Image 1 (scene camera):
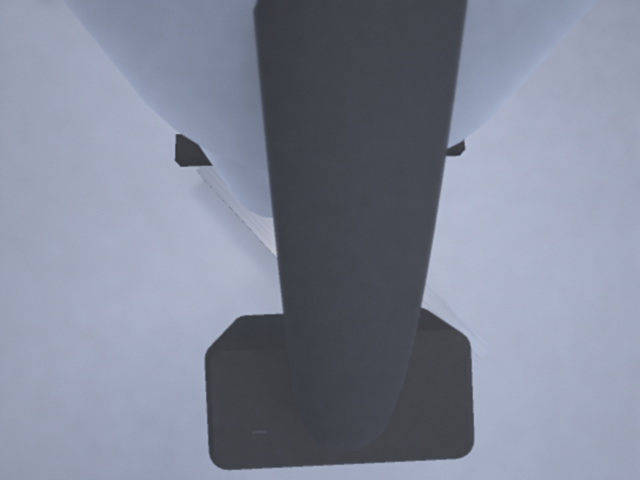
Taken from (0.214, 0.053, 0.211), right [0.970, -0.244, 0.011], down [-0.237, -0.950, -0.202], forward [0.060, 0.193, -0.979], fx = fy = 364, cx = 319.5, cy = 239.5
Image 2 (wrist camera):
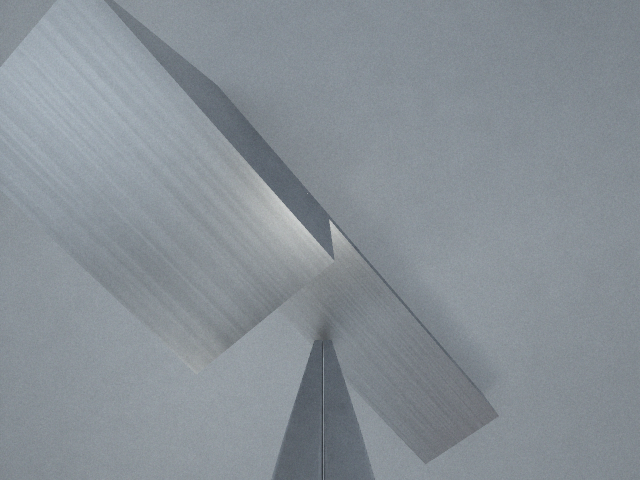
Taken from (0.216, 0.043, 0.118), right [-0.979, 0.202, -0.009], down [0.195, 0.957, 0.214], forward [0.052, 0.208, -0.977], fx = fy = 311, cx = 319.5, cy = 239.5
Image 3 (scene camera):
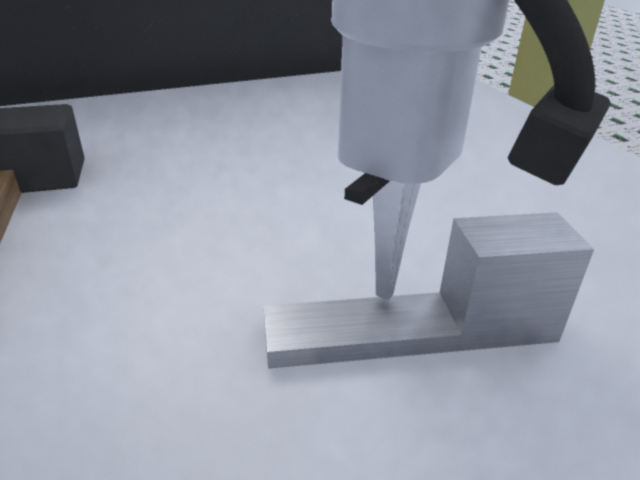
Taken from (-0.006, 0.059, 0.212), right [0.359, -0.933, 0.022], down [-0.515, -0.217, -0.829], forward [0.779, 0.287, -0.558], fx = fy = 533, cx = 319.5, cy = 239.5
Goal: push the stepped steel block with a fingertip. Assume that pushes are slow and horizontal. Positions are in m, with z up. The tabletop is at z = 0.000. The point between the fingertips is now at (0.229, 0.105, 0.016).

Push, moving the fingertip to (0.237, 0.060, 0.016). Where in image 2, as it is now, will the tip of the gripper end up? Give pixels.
(271, 236)

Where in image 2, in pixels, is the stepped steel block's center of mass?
(264, 240)

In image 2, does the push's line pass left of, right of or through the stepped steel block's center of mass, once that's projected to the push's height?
Through it

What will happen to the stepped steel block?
It slides along with almost no turn.
